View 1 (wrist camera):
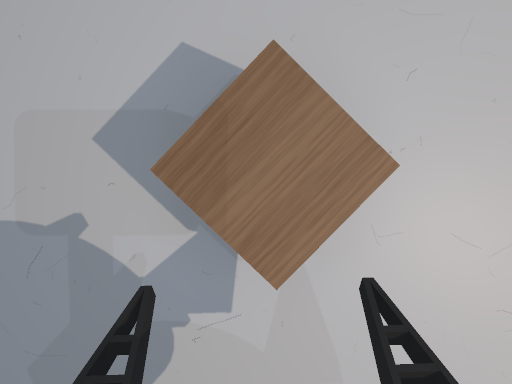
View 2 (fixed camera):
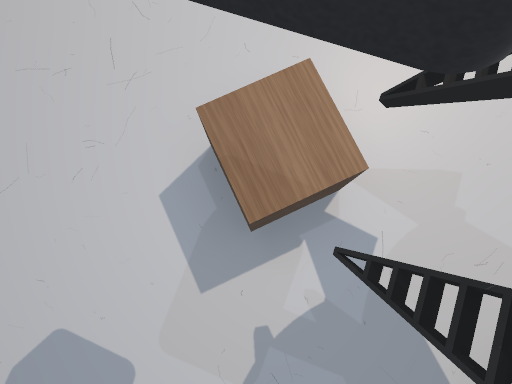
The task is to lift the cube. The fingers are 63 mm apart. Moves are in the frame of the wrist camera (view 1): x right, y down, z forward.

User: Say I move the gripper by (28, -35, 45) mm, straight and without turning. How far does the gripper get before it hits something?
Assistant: About 35 mm
